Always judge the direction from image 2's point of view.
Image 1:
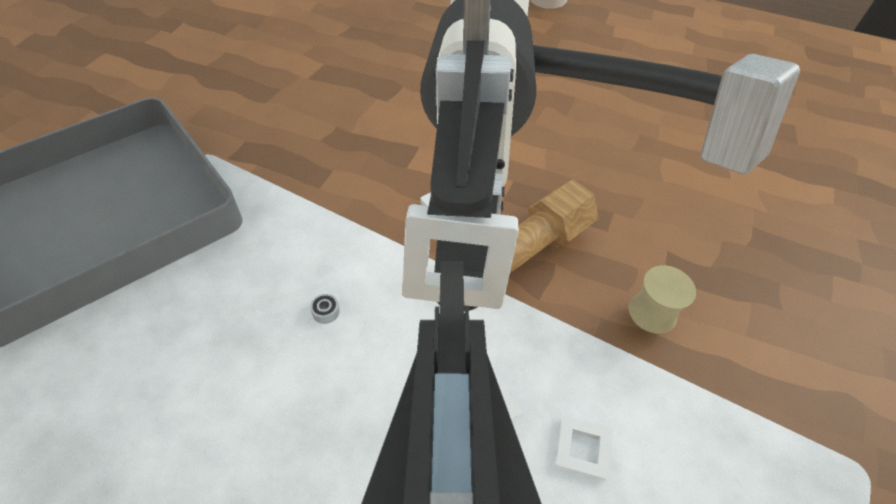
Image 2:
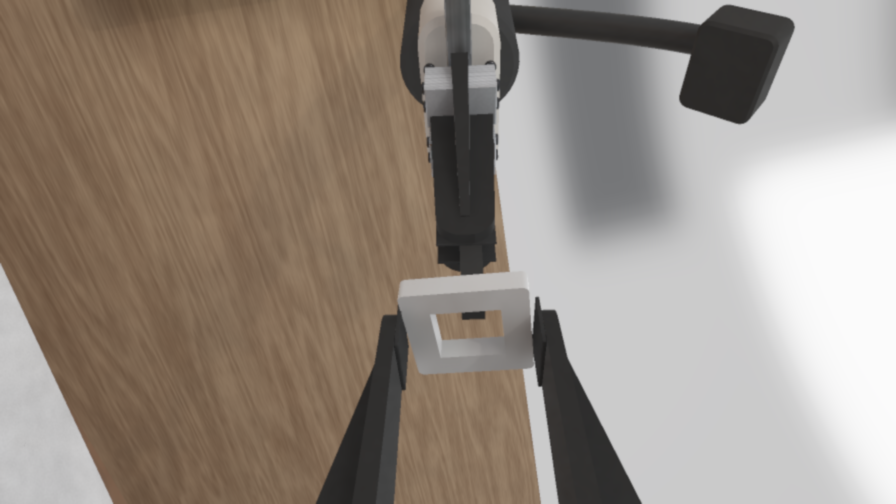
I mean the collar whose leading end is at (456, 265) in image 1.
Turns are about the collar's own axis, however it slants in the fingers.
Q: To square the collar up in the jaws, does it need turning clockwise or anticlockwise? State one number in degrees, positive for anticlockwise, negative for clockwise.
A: -5.4

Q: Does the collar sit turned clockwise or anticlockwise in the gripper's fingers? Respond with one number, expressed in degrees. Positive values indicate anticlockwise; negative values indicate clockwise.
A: +5.4
